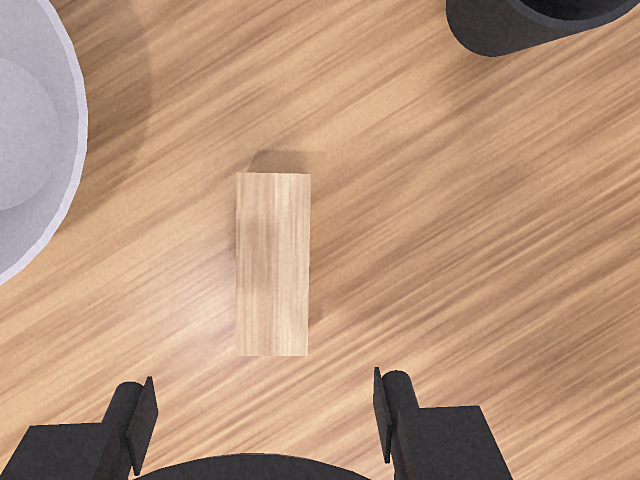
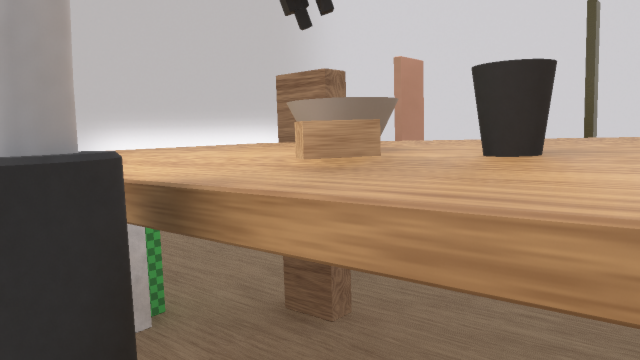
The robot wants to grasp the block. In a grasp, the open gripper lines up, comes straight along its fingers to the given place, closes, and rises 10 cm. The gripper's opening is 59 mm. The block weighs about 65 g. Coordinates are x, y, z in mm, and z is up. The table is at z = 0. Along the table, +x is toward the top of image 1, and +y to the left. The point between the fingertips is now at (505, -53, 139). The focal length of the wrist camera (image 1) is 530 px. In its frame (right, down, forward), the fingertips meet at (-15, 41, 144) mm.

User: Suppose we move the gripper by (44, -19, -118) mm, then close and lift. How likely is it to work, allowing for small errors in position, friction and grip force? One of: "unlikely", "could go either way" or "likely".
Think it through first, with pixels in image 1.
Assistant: Open fingertips: (257, 214) and (378, 211)
Their height above the table: 22 mm
Way in: a finger hits the block at (254, 243).
Answer: unlikely
